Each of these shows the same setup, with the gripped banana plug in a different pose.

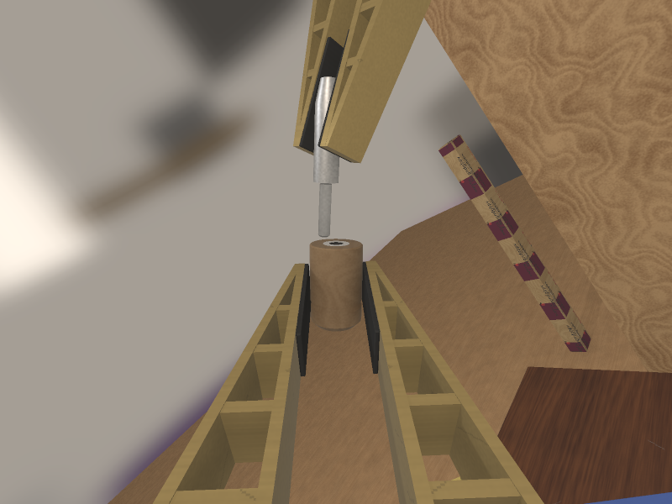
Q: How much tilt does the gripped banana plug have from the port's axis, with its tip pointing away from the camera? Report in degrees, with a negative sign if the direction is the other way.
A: 3
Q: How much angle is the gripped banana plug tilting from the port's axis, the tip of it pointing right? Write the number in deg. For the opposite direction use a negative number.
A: -2
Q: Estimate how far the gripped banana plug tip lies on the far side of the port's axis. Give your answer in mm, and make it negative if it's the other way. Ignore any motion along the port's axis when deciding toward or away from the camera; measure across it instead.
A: 5.0
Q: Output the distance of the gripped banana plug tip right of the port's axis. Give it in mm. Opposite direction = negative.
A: -4.1
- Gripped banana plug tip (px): x=323, y=236
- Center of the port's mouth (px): x=336, y=243
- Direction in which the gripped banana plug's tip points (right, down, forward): [-0.04, 0.96, 0.27]

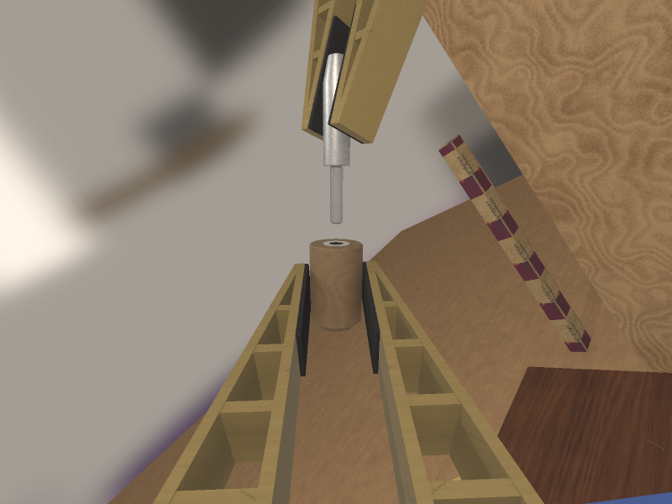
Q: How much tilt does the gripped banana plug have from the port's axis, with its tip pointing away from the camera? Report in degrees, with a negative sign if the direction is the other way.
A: 0
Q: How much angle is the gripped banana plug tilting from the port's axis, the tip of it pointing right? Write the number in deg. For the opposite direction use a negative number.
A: 0
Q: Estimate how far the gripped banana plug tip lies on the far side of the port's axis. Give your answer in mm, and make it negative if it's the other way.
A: 0.0
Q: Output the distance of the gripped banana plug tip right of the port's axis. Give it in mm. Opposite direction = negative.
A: 0.0
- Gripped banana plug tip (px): x=336, y=223
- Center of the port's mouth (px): x=336, y=243
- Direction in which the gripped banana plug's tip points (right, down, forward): [0.00, 0.97, 0.23]

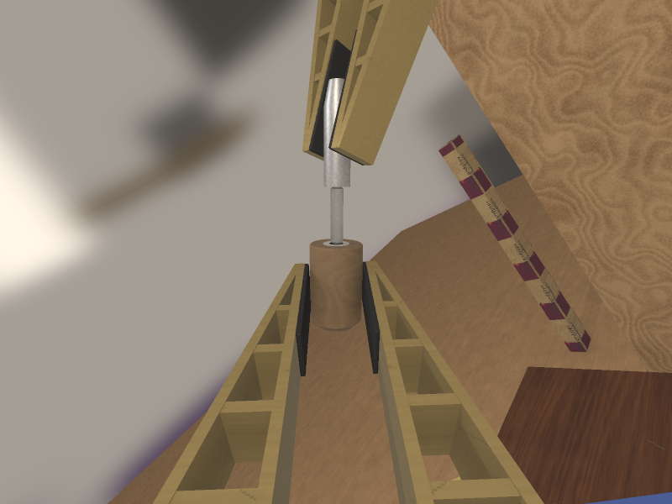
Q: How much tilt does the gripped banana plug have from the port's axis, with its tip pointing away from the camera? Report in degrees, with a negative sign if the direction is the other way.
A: 0
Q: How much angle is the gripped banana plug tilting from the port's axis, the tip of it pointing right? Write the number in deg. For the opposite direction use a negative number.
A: 0
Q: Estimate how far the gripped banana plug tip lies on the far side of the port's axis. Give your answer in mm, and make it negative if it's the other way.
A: -0.3
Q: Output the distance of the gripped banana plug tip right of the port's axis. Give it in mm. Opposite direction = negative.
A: 0.2
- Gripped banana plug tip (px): x=336, y=243
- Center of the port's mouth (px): x=336, y=243
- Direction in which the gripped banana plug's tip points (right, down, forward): [-0.01, 0.97, 0.22]

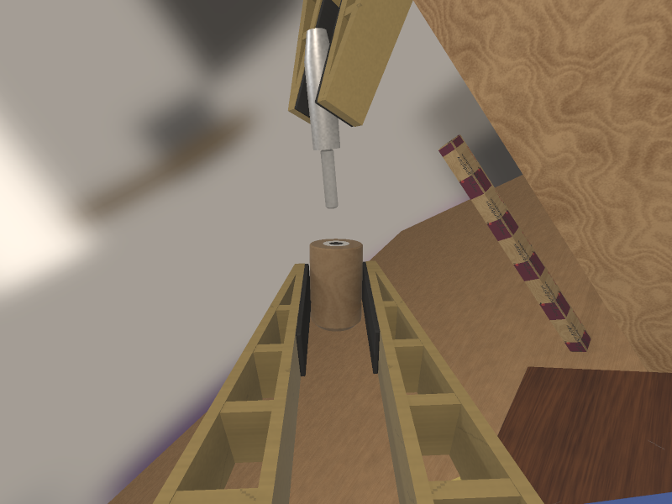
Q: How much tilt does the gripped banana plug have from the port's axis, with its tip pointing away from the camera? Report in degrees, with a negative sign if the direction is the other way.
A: 7
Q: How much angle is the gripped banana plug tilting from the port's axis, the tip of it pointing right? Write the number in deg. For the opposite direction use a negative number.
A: 5
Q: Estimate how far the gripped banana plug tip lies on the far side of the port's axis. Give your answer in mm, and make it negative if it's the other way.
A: 0.6
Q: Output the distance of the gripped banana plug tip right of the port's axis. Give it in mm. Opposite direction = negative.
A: -1.4
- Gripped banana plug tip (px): x=332, y=207
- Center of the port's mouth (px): x=336, y=243
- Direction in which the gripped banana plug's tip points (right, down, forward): [0.08, 0.94, 0.34]

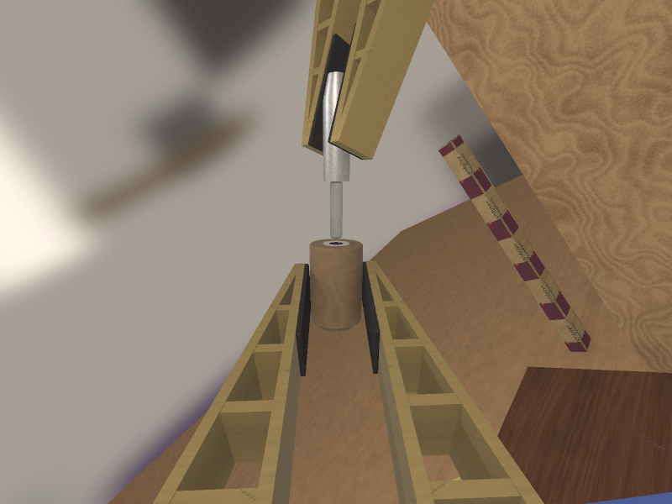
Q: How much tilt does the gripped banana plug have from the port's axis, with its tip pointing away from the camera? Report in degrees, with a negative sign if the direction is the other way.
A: 0
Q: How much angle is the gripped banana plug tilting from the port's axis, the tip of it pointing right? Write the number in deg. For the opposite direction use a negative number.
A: 0
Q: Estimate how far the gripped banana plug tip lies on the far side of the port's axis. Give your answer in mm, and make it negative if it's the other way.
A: 0.0
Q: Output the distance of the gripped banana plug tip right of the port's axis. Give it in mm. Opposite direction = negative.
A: 0.0
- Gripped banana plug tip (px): x=336, y=238
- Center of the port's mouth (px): x=336, y=243
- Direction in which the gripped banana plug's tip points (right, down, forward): [0.00, 0.97, 0.23]

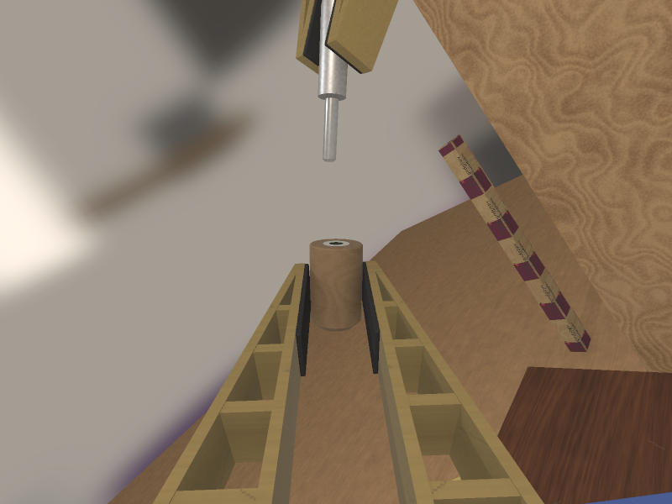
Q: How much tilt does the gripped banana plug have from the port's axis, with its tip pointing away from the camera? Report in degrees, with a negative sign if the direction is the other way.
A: -1
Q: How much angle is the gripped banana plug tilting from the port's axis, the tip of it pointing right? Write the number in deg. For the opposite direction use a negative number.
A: -3
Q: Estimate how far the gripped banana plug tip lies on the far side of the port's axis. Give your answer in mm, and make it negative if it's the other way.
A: -1.8
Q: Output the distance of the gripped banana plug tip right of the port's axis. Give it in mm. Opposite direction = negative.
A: -2.2
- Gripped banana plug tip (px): x=329, y=161
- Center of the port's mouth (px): x=336, y=243
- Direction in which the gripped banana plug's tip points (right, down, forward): [-0.05, 0.98, 0.20]
